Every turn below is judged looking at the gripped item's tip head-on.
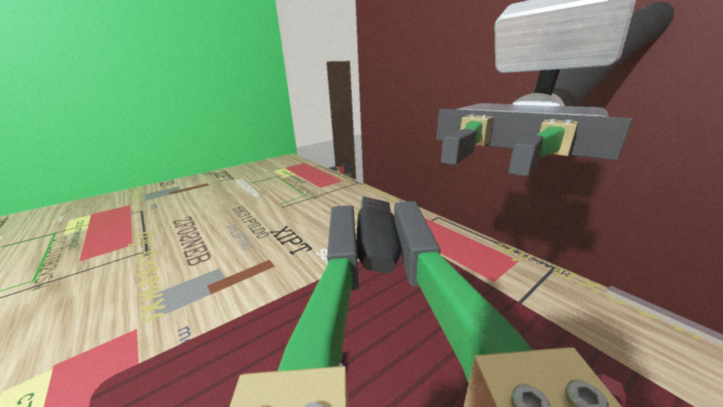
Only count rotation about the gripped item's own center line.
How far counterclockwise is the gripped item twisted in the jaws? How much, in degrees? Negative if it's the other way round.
16
